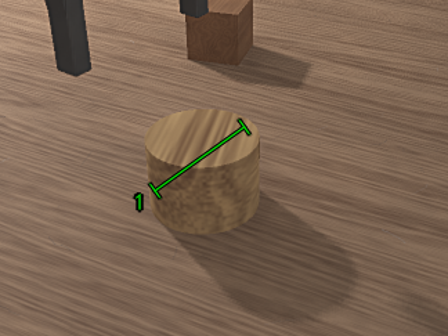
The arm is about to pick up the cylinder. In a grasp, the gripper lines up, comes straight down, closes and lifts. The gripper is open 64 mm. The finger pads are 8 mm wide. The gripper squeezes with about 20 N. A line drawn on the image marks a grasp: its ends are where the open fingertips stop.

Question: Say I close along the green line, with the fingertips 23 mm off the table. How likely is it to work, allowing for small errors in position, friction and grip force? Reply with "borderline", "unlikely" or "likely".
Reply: likely
